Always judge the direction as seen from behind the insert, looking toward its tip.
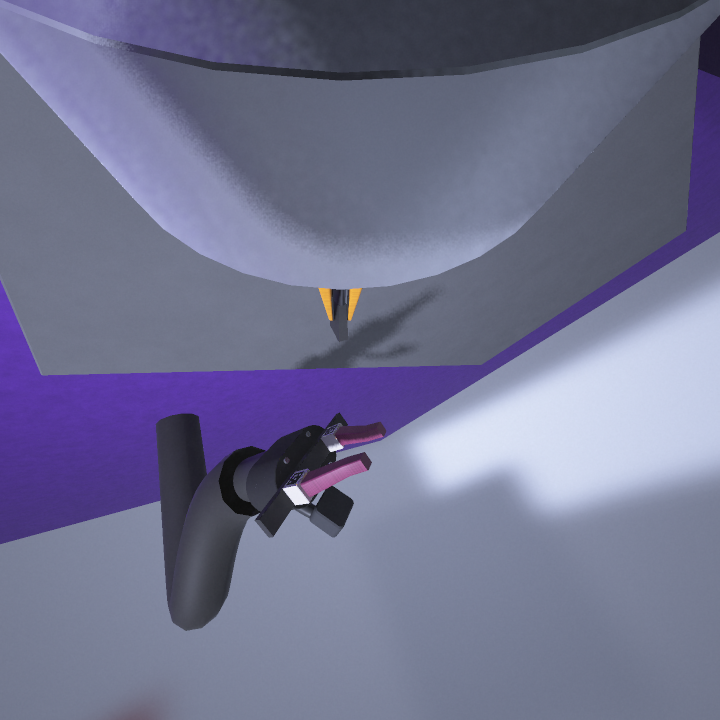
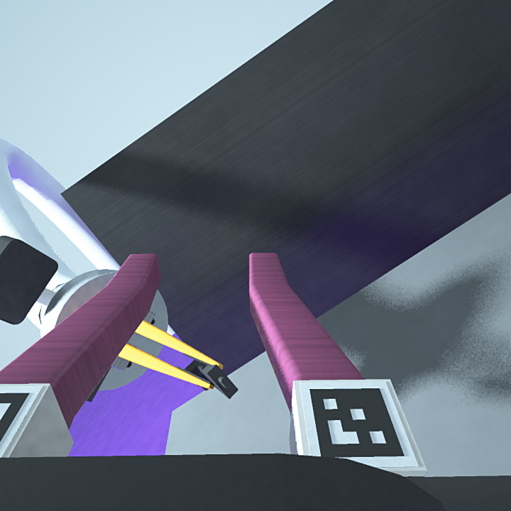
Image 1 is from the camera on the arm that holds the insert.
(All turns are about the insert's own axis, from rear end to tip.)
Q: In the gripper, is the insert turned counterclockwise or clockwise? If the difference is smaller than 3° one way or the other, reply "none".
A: counterclockwise
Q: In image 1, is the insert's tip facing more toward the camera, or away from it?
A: away
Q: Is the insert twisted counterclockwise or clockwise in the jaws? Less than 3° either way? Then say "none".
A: counterclockwise
